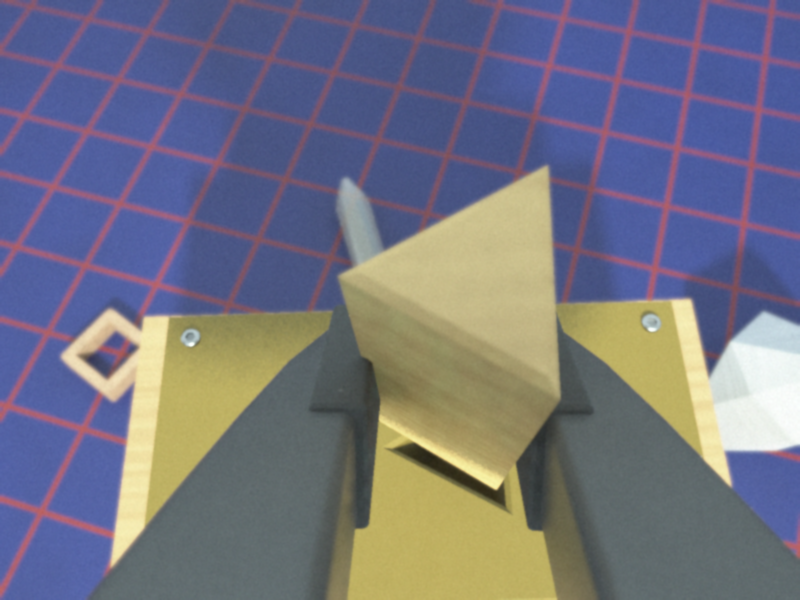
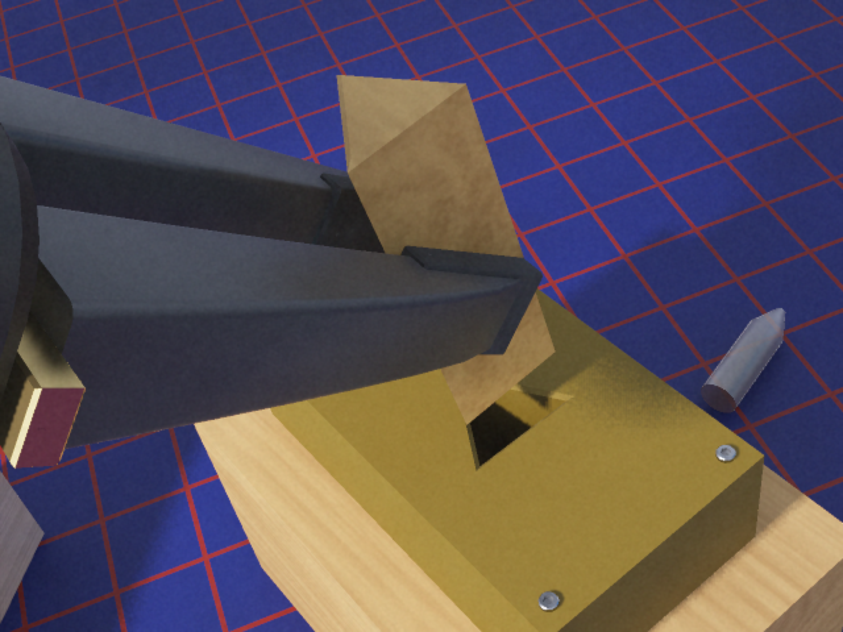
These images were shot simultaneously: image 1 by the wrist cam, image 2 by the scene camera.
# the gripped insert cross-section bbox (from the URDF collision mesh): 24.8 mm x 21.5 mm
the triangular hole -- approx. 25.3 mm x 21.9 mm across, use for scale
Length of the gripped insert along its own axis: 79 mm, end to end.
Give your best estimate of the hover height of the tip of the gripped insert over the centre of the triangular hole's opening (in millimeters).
11 mm
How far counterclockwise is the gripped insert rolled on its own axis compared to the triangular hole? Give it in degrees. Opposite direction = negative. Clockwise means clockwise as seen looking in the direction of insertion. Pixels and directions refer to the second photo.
-2
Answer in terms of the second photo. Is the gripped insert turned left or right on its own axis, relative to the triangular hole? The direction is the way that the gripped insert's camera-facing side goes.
left
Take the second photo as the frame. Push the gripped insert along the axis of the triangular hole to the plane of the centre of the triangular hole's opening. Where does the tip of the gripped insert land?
[497, 404]
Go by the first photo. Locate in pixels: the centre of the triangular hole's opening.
[464, 444]
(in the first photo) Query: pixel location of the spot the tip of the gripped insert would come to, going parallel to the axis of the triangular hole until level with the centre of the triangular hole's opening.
[453, 442]
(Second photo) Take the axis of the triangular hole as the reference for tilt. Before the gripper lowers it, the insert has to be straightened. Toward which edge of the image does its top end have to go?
Right
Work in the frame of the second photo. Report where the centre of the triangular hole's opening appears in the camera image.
[501, 411]
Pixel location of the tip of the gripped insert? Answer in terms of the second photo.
[491, 372]
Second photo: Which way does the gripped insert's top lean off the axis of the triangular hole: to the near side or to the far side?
near side
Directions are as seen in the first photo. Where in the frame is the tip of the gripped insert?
[456, 422]
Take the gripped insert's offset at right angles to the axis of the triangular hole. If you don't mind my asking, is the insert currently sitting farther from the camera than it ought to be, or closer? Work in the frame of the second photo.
farther
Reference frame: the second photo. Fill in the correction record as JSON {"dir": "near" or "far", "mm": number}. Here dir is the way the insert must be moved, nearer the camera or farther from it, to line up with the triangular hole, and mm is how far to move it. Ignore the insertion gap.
{"dir": "near", "mm": 2}
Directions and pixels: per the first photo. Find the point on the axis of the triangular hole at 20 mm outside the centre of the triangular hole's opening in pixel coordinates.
[470, 409]
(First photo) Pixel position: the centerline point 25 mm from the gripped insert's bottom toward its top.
[461, 393]
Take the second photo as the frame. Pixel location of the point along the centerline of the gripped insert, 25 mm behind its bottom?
[462, 302]
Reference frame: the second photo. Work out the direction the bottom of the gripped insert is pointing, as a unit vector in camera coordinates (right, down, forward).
[0.28, 0.59, 0.76]
